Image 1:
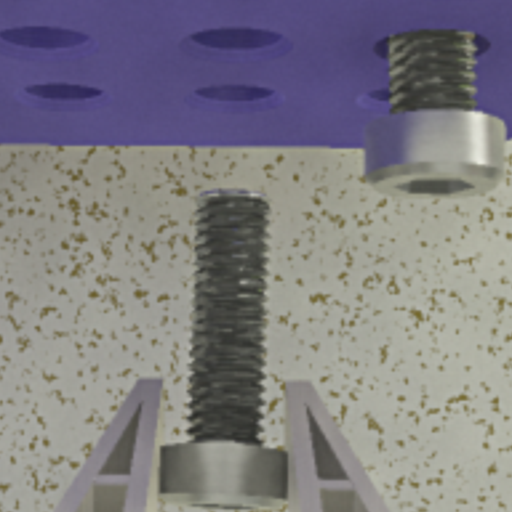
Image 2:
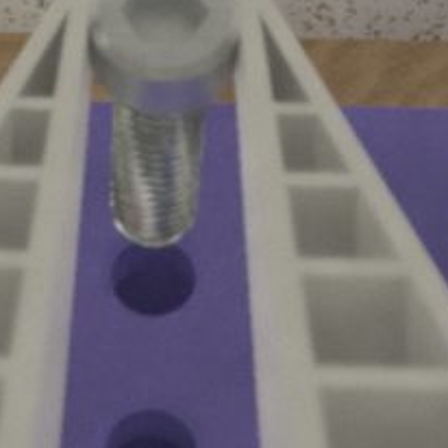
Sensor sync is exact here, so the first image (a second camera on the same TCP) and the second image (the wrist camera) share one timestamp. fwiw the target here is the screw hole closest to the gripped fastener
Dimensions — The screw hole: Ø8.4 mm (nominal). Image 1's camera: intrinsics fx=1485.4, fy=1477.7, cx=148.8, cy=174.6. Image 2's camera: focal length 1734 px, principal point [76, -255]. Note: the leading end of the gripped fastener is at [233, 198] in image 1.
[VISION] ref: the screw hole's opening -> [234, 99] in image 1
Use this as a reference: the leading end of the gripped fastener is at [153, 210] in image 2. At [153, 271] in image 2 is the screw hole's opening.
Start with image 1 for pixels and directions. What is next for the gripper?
Swing the gripped fastener's back end 3 deg away from the viewer, pivoting on its tip. Then slide it straight in.

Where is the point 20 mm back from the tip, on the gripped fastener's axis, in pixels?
[226, 396]

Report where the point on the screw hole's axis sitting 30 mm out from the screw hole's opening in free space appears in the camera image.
[231, 392]

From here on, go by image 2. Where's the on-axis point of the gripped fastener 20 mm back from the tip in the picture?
[160, 86]

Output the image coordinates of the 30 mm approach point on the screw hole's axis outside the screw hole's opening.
[154, 79]

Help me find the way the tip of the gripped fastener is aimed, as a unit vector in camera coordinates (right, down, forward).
[0.00, 0.71, 0.70]

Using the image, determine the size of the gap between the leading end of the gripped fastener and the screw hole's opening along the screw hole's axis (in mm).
10.4 mm

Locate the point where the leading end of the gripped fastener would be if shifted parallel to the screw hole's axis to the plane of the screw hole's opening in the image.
[153, 271]

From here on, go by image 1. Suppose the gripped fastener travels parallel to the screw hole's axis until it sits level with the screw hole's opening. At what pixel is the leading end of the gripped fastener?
[234, 99]
